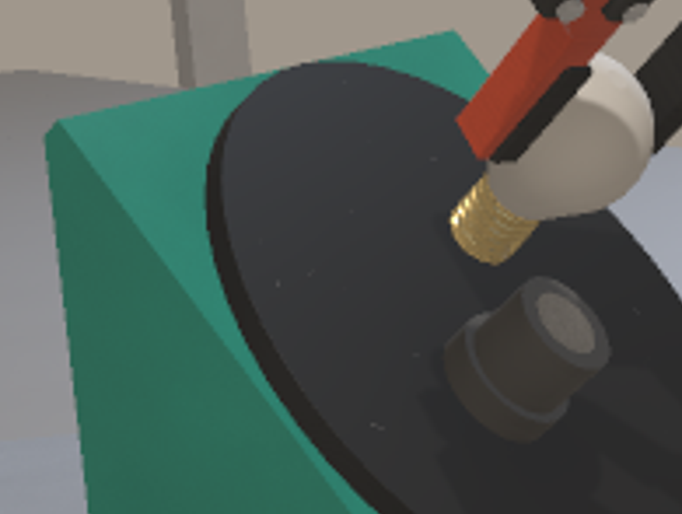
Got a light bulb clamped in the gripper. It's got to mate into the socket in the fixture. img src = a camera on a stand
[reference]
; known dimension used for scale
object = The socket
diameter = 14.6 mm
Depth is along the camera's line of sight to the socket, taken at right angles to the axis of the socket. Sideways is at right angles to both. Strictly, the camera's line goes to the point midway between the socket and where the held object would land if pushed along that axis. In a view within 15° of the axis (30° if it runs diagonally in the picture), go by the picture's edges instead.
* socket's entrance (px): (566, 322)
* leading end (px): (479, 235)
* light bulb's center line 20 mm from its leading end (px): (536, 170)
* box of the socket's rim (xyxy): [537, 292, 594, 353]
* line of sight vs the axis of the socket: 60 deg
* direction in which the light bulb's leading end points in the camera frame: [-0.56, 0.59, 0.58]
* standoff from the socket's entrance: 8 mm
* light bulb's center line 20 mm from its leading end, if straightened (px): (547, 170)
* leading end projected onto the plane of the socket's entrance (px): (451, 262)
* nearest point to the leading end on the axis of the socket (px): (594, 297)

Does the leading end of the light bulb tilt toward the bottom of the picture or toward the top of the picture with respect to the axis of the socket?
down

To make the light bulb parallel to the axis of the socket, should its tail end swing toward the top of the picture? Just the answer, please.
no

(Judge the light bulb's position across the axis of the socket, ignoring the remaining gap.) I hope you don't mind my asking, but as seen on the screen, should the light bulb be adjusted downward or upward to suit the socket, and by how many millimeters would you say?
Downward, 23 mm

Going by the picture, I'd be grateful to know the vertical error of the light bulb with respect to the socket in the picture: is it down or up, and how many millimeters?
Up, 23 mm

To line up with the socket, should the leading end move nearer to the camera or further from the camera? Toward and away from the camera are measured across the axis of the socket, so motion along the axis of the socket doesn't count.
further

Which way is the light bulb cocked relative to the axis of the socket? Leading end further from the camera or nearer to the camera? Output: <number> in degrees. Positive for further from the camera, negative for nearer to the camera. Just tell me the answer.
8
